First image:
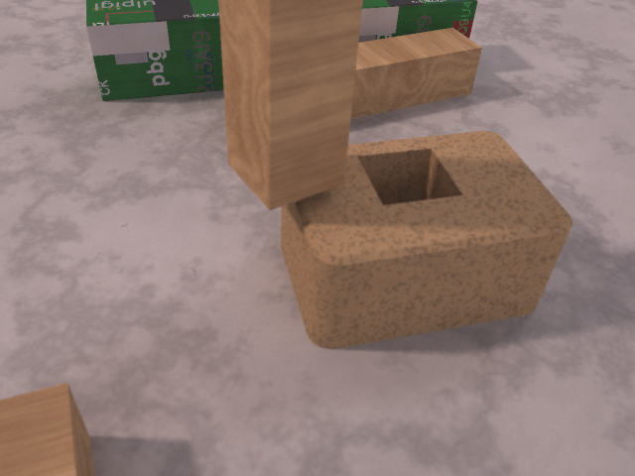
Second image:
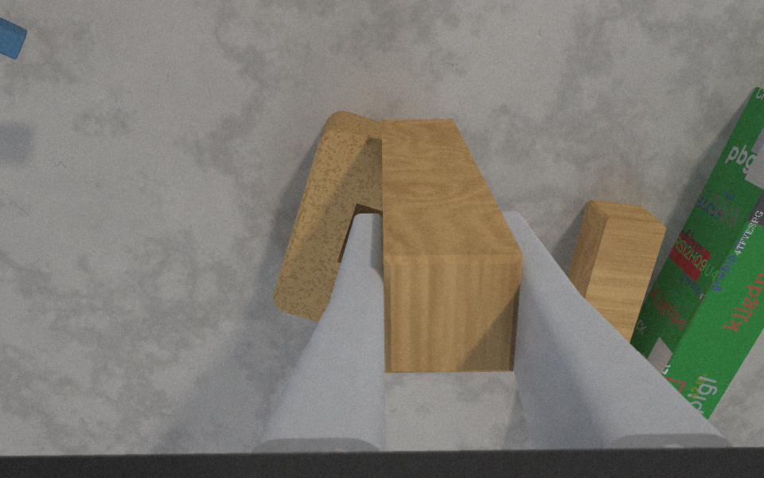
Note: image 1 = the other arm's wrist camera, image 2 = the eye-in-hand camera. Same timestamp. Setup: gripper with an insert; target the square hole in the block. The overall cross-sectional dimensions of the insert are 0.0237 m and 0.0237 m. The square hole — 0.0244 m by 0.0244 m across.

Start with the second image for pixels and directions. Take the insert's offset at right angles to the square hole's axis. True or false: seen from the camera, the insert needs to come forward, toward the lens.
False
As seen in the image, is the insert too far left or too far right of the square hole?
Too far right
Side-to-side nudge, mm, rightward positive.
-16.3 mm
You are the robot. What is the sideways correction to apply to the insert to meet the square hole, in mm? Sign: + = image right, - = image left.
-16.3 mm
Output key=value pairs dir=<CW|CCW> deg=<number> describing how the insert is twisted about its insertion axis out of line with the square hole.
dir=CCW deg=19.1
